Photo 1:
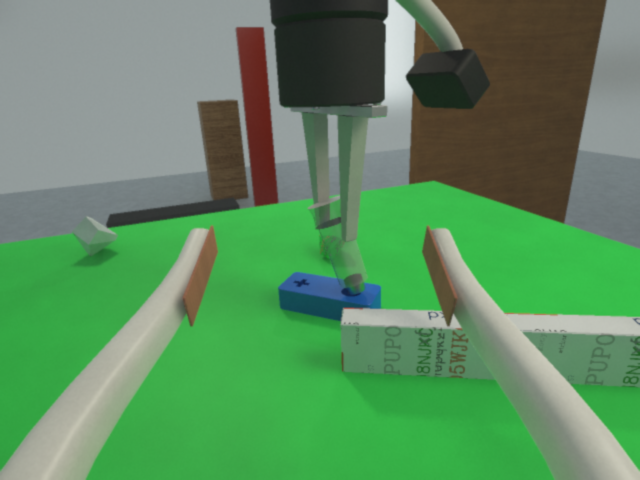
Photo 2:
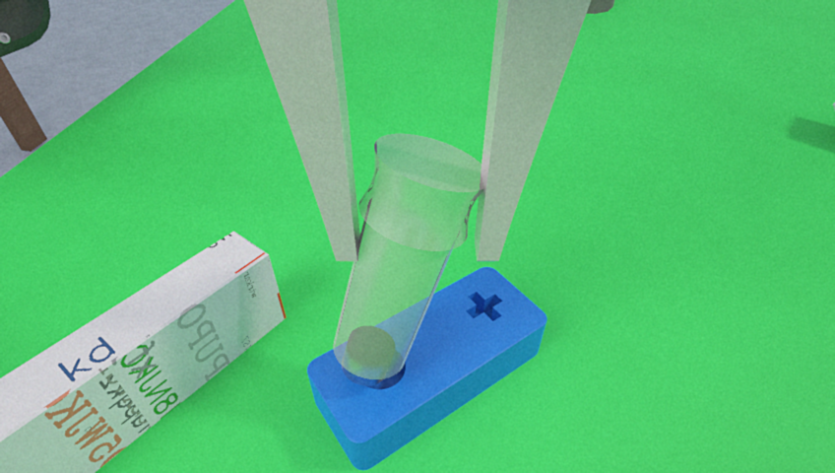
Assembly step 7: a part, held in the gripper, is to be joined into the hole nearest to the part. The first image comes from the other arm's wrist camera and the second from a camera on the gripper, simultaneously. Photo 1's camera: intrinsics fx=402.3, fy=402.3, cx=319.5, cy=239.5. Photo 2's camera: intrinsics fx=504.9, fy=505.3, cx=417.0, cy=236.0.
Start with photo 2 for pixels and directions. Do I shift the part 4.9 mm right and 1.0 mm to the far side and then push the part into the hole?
No. Tilt the part's top 17.7 deg left and 7.6 deg to the near side, pivoting on its lower end. Then make that move, and slide it straight in.
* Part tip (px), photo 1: (357, 290)
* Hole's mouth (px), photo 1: (351, 291)
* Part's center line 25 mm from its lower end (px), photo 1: (345, 258)
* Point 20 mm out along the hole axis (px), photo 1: (350, 266)
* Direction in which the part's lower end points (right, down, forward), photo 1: [0.33, 0.92, 0.20]
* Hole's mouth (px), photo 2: (380, 367)
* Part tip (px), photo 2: (363, 368)
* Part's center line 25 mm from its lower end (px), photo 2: (385, 303)
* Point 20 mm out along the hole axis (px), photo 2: (377, 324)
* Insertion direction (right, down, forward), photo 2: [0.00, 0.74, 0.68]
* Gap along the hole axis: 2.2 mm
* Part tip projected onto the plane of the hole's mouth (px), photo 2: (364, 372)
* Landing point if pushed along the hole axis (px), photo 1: (357, 293)
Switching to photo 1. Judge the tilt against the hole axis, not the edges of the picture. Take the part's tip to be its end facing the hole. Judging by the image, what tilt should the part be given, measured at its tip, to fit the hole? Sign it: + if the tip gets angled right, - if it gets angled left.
-17.6°
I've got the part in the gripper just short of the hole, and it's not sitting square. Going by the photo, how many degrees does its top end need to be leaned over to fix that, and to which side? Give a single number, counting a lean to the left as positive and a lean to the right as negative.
-17.6°
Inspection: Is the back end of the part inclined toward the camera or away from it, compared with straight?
The back end is inclined 7.9° away from the camera.
